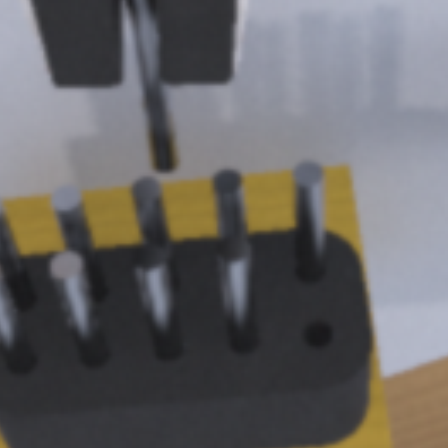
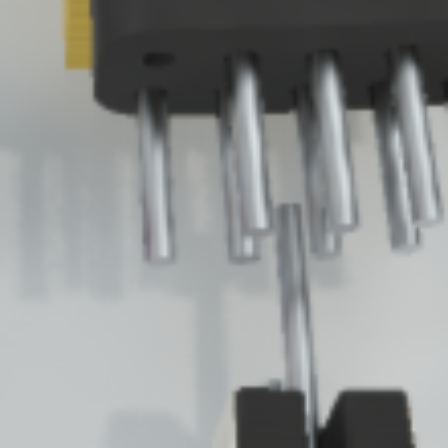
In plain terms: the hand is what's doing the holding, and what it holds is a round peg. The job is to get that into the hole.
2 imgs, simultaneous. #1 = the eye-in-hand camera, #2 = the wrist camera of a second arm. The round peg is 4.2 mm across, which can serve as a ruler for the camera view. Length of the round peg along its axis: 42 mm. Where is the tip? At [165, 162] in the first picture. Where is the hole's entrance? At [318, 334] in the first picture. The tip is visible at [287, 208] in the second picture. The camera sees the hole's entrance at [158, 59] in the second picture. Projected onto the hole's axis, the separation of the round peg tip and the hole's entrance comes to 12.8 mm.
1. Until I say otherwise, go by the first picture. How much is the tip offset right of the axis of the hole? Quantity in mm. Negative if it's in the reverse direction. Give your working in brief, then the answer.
Tip at [165, 162], hole at [318, 334]
Gap along the axis ≈ 12.8 mm
Pushed straight in, it lands at [173, 212]
Its miss has a component of 131.3 px left
Scale that way ≈ 6.73 px/mm
Offset = 131.3 / 6.73 = 19.5 mm
Answer: -19.5

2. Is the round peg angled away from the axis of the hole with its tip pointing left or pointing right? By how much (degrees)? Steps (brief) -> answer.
Tip at [165, 162]
30 mm back along its center line: [145, 25]
If it were straight, that would be at [140, 21]
The difference has a component of 5.1 px right
At about 7.83 px/mm, that's 5.1 / 7.83 = 0.7 mm
Its rear end leans asin(0.7 / 30) = 1° that way, so its tip points left
Answer: Left, 1°

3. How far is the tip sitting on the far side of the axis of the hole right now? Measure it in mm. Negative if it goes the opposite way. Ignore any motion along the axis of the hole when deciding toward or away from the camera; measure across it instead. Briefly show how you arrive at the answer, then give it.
The first picture: tip at [165, 162], hole at [318, 334]
The second picture: tip at [287, 208], hole at [158, 59]
Let g be the gap along the axis, d the offset away from the first picture's camera, and s the offset to the right in the first picture
s ≈ -19.5 mm
In the first picture it looks 25.3 mm out along the axis: 0.49 g + 0.86 d + 0.09 s = 25.3
In the second picture it looks 22.7 mm out along the axis: 0.9 g + 0.43 d - 0.05 s = 22.7
Solving: g = 12.5 mm, d = 24.3 mm
Answer: 24.3

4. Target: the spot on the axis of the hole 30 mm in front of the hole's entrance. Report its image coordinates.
[316, 215]

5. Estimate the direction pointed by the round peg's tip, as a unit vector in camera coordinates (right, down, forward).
[0.06, 0.49, 0.87]

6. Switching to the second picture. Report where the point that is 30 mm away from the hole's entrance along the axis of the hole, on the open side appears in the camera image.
[171, 281]

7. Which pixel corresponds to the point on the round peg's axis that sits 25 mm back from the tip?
[300, 376]

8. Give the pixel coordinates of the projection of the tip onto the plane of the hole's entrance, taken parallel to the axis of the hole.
[278, 126]

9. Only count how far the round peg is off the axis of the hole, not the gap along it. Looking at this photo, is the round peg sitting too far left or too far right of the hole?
It's sitting too far right.
